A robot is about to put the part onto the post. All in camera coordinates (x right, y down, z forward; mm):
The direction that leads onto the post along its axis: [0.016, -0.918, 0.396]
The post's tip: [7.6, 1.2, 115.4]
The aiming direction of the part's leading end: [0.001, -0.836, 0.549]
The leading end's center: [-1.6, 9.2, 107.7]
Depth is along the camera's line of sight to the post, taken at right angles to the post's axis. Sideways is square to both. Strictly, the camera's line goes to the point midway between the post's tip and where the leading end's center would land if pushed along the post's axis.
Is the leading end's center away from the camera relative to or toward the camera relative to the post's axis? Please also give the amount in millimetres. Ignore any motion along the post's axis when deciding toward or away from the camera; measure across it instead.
Toward, 4 mm
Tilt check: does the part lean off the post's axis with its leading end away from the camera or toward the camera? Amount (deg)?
Away, 10°
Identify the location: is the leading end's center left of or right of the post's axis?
Left
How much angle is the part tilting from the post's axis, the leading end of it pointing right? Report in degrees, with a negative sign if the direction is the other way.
-1
